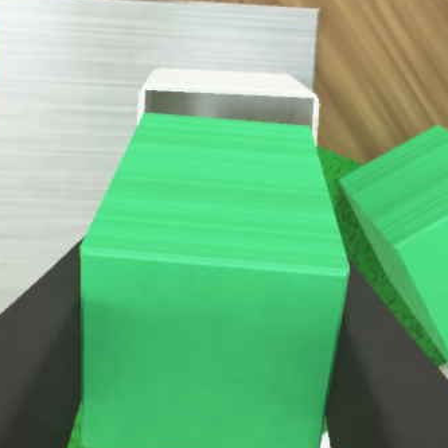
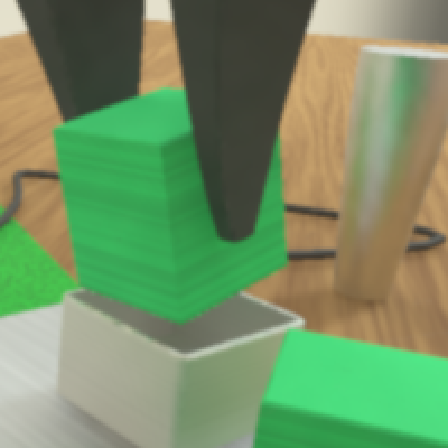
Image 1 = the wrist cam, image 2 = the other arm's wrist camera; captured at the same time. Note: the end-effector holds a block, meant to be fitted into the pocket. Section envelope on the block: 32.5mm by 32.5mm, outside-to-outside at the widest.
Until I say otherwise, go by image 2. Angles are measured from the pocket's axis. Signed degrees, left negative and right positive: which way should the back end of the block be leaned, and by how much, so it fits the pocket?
+13°
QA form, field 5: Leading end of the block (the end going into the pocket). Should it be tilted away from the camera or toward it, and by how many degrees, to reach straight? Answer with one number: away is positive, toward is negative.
-6°
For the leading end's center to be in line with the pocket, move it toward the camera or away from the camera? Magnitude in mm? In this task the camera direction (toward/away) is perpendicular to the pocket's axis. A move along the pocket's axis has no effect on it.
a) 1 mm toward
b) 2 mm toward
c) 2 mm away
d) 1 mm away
a
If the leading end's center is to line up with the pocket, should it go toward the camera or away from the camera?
toward
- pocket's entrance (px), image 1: (225, 177)
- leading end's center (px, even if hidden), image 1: (221, 190)
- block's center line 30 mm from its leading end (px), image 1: (210, 316)
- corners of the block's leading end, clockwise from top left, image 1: (147, 114), (306, 127), (289, 260), (143, 248)
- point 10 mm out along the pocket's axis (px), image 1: (229, 196)
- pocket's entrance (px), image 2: (182, 306)
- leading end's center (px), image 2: (180, 278)
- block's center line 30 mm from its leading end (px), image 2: (165, 147)
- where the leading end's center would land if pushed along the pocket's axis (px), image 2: (177, 304)
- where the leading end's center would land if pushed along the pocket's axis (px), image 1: (219, 178)
